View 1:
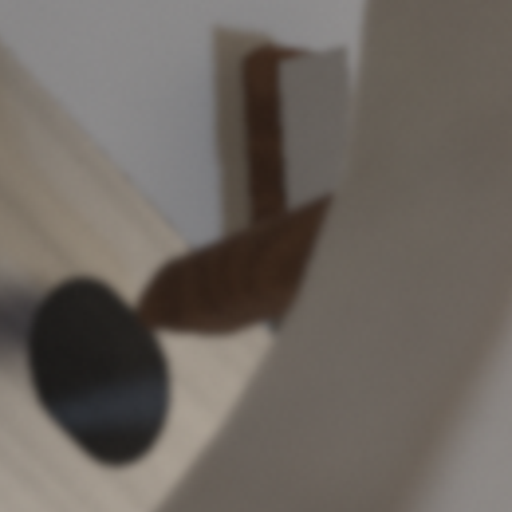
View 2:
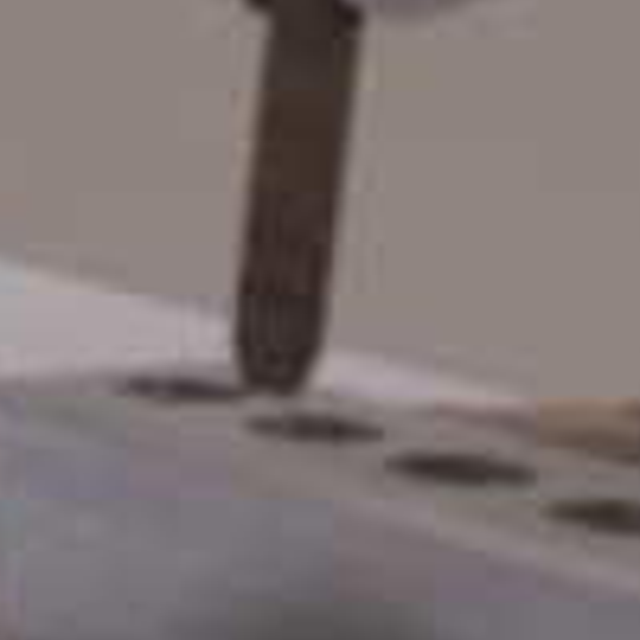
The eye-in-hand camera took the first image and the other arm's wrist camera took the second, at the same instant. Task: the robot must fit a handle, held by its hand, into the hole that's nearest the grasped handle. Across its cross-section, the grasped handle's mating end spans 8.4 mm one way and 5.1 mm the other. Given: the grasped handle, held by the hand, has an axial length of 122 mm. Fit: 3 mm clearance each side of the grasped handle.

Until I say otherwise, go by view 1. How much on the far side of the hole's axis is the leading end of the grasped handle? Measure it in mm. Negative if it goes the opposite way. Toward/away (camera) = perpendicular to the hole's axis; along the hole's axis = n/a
+3
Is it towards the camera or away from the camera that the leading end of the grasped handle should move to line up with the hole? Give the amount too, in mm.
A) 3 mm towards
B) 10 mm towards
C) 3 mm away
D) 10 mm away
A
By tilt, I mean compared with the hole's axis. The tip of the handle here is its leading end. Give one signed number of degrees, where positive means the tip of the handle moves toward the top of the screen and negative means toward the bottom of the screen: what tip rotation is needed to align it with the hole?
7
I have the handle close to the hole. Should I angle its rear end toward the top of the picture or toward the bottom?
Bottom
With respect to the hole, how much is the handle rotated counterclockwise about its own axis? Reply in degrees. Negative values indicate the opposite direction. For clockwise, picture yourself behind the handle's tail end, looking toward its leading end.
+28
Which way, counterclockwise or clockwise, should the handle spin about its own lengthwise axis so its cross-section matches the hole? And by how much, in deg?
Clockwise, 28 degrees
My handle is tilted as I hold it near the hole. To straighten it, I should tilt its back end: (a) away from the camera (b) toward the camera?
a
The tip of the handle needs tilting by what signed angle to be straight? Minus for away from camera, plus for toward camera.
+7°
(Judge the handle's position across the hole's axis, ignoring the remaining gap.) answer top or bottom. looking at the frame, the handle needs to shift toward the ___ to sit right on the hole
bottom
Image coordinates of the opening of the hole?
(101, 371)
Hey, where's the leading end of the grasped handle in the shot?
(164, 311)
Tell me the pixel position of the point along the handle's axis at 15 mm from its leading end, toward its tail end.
(303, 256)
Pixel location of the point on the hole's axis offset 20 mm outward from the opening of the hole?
(319, 334)
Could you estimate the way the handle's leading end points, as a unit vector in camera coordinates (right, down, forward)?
[-0.72, 0.37, 0.58]
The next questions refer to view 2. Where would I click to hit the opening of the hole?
(314, 428)
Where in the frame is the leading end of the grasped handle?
(270, 392)
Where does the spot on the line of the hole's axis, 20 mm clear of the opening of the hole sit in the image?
(321, 198)
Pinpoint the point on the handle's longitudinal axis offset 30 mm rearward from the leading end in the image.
(311, 48)
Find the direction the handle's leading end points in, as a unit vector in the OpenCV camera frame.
[-0.13, 0.90, 0.41]
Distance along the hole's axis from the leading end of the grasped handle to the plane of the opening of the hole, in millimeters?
3 mm
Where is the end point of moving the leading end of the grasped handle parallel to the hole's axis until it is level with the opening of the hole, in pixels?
(269, 432)
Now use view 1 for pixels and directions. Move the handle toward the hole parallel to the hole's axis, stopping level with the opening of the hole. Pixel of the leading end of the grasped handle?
(129, 317)
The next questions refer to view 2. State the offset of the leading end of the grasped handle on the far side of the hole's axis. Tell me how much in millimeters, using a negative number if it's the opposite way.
-3
